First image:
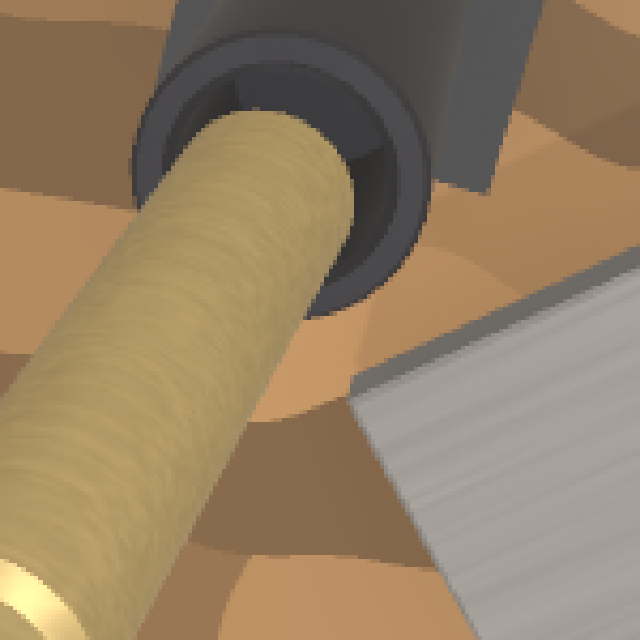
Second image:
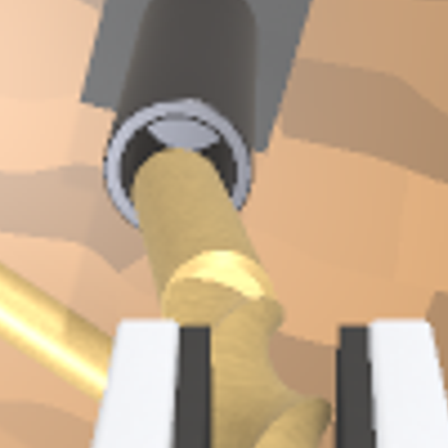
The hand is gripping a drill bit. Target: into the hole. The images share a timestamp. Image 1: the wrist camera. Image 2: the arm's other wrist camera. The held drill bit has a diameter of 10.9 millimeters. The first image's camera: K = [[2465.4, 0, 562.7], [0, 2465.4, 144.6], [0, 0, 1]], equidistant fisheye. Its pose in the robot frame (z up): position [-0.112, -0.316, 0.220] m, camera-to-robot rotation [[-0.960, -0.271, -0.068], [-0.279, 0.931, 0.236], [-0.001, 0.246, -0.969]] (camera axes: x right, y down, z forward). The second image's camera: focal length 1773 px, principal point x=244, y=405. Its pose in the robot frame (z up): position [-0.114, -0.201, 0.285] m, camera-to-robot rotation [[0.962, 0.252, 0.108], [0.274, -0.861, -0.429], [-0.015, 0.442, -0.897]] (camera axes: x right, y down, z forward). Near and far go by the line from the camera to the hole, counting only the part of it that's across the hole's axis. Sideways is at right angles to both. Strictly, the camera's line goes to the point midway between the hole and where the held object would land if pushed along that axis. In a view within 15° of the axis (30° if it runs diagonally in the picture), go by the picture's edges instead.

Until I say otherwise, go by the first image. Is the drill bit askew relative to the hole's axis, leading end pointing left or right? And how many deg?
4 degrees right
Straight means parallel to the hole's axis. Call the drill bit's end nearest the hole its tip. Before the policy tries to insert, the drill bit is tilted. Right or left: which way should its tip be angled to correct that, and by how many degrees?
Left, 4 degrees
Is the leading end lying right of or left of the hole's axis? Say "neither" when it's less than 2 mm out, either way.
neither
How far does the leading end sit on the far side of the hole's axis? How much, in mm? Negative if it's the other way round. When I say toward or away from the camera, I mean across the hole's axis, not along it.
-0.6
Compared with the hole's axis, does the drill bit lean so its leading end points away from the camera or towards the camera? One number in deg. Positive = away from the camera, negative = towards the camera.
-9
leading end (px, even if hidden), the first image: x=269, y=189
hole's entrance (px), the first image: x=279, y=178
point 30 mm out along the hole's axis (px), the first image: x=213, y=334
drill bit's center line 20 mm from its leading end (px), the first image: x=178, y=332
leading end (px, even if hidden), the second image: x=176, y=190
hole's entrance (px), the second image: x=178, y=172
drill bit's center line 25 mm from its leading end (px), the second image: x=194, y=239
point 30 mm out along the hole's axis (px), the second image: x=164, y=260
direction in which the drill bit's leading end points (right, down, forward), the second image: [-0.11, -0.33, 0.94]
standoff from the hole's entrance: 5.0 mm
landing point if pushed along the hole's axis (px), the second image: x=178, y=177
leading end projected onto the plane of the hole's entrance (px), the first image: x=278, y=167
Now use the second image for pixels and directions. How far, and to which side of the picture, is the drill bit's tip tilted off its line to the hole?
6° to the left
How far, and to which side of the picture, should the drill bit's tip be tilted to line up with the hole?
6° to the right
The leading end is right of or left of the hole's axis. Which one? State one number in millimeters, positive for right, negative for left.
0.2
